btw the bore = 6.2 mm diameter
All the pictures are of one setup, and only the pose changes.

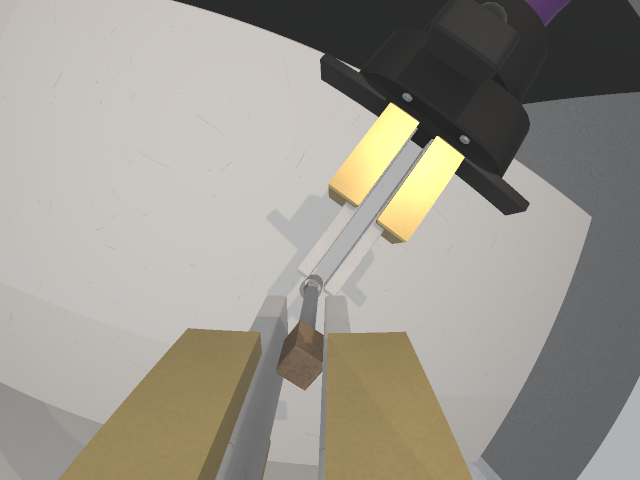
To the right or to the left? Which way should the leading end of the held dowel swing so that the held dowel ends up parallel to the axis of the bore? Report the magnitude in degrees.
0°

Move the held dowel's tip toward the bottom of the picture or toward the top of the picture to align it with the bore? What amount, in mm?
Down, 0.1 mm

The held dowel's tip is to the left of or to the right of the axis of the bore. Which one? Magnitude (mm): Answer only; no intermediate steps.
Right, 1.2 mm
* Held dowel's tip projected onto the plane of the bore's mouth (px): [312, 289]

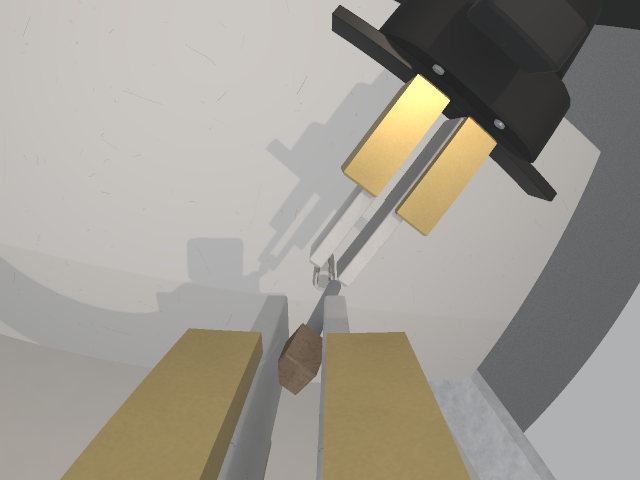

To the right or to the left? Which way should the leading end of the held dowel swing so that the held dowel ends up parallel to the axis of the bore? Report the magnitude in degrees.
Left, 11°

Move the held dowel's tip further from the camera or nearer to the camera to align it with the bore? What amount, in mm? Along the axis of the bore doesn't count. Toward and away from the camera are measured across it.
0.0 mm

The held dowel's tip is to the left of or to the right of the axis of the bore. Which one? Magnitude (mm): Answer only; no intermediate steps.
Right, 4.8 mm
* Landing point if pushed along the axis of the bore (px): [334, 281]

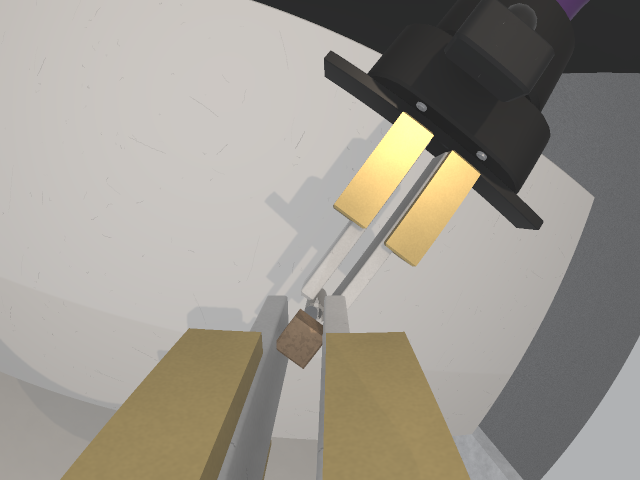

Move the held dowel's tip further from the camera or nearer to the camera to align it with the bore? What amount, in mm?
Further, 1.1 mm

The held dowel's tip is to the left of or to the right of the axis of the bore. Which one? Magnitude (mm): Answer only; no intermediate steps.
Left, 1.8 mm
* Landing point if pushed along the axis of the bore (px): [311, 310]

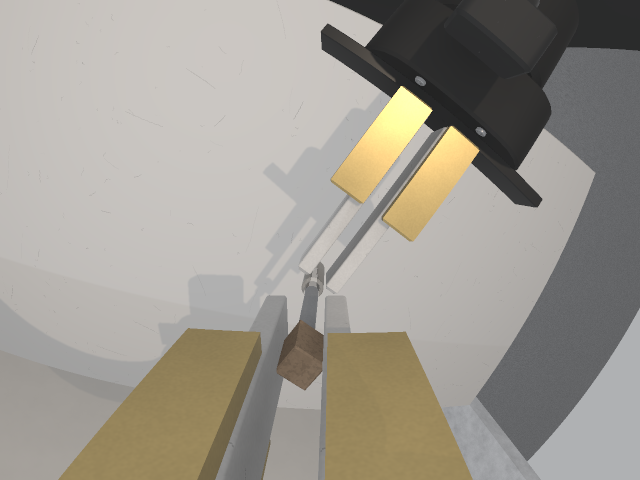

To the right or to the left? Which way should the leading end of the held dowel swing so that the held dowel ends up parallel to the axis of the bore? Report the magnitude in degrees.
0°

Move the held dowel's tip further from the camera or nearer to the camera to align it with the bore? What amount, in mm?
0.0 mm

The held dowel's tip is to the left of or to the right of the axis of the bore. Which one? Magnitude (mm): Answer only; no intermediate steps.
0.0 mm
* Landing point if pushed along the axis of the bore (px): [312, 288]

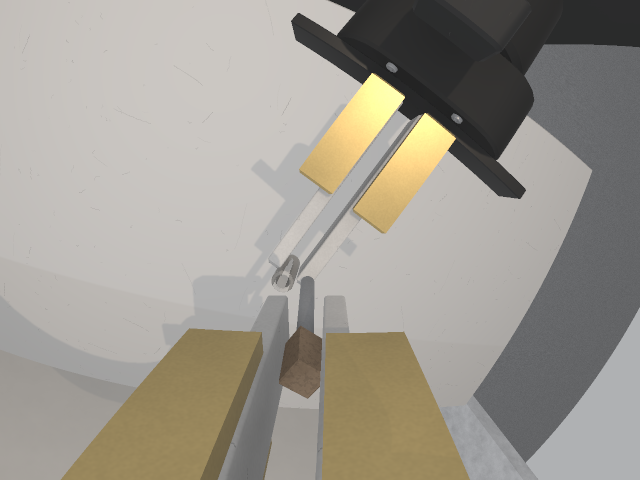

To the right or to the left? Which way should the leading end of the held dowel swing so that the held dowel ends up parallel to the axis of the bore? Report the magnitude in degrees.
Right, 4°

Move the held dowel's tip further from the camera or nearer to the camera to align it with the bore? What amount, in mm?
Further, 4.0 mm

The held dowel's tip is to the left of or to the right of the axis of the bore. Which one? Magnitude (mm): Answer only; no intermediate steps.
Right, 10.3 mm
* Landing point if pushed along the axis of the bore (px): [307, 280]
